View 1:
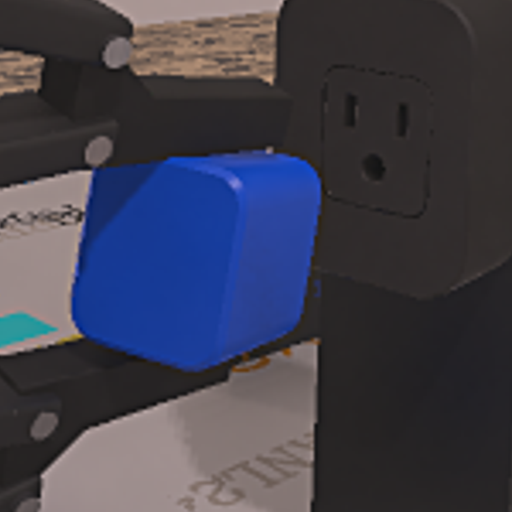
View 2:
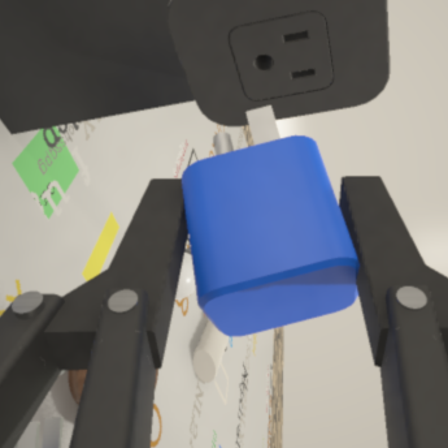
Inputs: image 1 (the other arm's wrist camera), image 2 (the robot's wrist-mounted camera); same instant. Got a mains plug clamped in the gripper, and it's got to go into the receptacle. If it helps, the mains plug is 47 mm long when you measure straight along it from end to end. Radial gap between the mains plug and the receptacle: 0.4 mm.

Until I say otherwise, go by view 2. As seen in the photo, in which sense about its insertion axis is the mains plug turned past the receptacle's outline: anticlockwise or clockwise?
clockwise

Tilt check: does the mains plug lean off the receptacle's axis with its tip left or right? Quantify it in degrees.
13° left

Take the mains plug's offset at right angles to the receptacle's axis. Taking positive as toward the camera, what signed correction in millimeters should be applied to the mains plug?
+2.7 mm

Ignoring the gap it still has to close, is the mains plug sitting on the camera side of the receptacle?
No

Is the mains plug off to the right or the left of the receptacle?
It's off to the left.

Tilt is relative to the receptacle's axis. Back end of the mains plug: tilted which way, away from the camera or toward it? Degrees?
Away from the camera, 10°
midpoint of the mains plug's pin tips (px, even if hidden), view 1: [278, 227]
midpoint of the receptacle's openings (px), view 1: [374, 140]
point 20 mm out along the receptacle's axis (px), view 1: [316, 159]
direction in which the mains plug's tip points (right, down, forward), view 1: [0.36, 0.07, 0.93]
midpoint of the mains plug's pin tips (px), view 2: [243, 131]
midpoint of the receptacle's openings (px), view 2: [282, 59]
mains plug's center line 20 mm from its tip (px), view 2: [258, 194]
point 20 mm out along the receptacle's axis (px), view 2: [283, 97]
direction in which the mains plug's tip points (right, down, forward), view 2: [-0.20, -0.79, 0.58]
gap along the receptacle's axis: 31.4 mm
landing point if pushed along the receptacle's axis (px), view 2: [248, 66]
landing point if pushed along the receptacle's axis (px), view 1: [372, 192]

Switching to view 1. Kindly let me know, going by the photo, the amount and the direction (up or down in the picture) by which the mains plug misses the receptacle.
Down, 9.8 mm

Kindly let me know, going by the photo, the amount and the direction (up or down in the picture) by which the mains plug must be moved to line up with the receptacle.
Up, 9.8 mm
